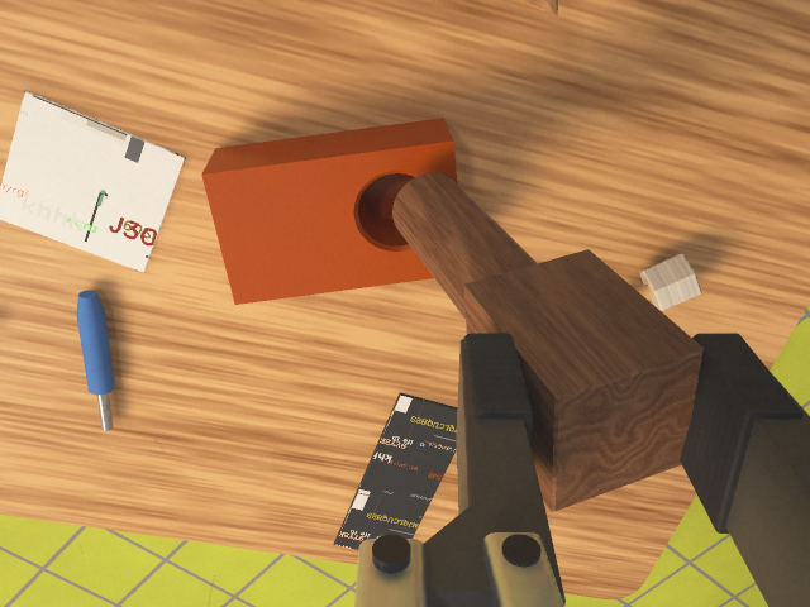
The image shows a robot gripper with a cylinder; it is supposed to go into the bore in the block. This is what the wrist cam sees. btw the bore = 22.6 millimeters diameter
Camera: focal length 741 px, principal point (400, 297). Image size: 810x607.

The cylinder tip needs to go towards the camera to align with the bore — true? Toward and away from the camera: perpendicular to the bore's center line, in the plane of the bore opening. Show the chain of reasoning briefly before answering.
Leading end at (424, 204), bore at (397, 212)
Gap along the axis ≈ 3.8 mm
Pushed straight in, it lands at (423, 199)
Its miss has a component of 6.7 px towards the camera
Scale that way ≈ 3.25 px/mm
Offset = 6.7 / 3.25 = 2.1 mm
Answer: no

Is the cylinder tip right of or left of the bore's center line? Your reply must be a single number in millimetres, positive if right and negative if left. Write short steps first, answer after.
Leading end at (424, 204), bore at (397, 212)
Gap along the axis ≈ 3.8 mm
Pushed straight in, it lands at (423, 199)
Its miss has a component of 28.5 px right
Scale that way ≈ 3.48 px/mm
Offset = 28.5 / 3.48 = 8.2 mm
Answer: 8.2

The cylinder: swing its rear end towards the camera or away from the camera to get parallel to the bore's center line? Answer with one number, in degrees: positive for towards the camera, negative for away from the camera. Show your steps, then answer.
Leading end at (424, 204)
50 mm back along its center line: (503, 294)
If it were straight, that would be at (445, 285)
The difference has a component of 24.2 px away from the camera
At about 3.88 px/mm, that's 24.2 / 3.88 = 6.2 mm
Its rear end leans asin(6.2 / 50) = 7° that way, so its leading end points towards the camera
Answer: 7

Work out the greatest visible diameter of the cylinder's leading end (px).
59 px

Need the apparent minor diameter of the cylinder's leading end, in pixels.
49 px

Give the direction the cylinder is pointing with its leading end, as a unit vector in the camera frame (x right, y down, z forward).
[-0.33, -0.51, 0.79]

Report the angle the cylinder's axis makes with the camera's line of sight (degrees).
33°

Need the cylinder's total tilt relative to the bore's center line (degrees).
16°
